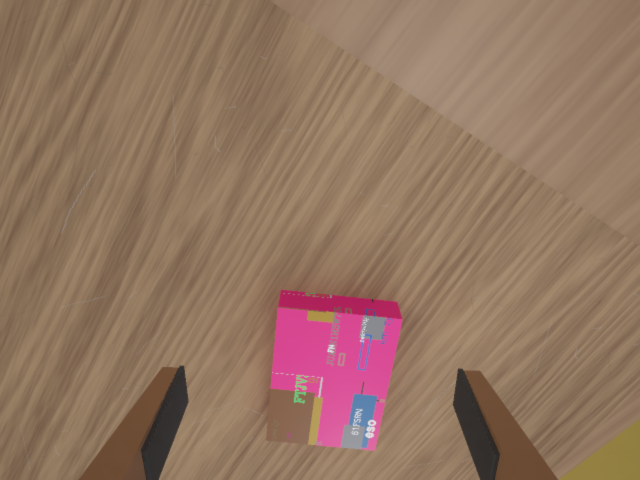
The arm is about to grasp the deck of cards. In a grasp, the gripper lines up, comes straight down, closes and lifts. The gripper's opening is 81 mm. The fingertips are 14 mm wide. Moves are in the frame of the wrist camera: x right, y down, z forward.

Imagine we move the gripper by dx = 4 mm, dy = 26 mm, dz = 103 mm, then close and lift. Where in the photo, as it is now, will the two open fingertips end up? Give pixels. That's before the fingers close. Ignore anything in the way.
(250, 372) and (404, 374)

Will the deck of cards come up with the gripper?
Yes.

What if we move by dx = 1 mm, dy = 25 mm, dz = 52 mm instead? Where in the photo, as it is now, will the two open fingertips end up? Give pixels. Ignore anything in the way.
(224, 404) and (420, 406)

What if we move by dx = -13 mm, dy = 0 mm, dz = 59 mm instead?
(195, 341) and (384, 342)

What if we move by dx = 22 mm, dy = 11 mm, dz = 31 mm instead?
(271, 386) and (491, 389)

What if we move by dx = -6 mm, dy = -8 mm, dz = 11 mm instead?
(179, 348) and (426, 351)

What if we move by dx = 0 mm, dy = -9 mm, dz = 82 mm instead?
(236, 311) and (405, 313)

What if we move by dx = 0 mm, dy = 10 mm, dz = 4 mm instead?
(190, 412) and (450, 415)

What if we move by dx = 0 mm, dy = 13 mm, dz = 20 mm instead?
(203, 403) and (438, 406)
